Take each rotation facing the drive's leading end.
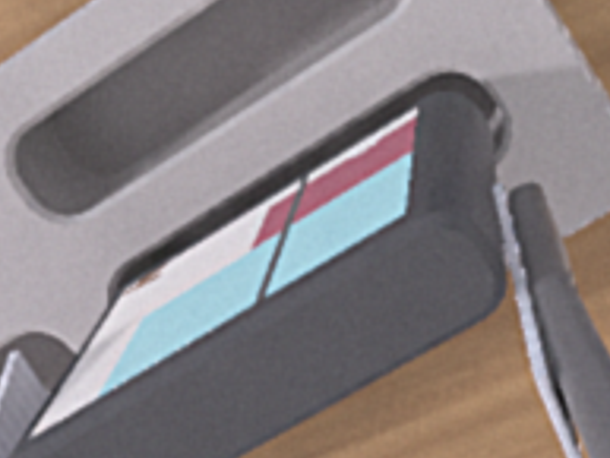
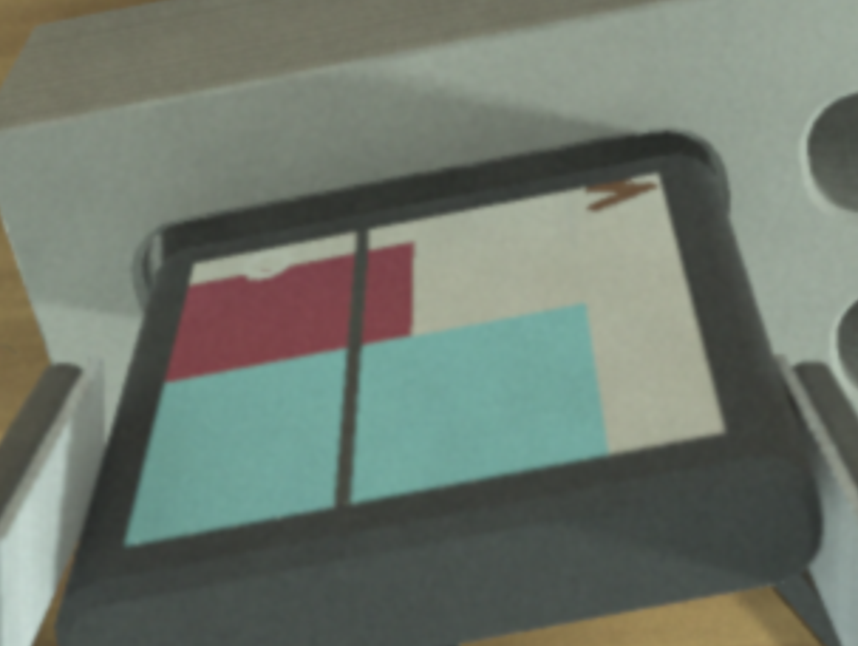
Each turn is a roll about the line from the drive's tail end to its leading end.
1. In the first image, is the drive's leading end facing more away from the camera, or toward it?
Away
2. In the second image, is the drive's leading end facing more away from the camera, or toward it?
Away
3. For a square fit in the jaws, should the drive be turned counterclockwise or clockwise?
Counterclockwise
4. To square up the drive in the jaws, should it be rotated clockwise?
No
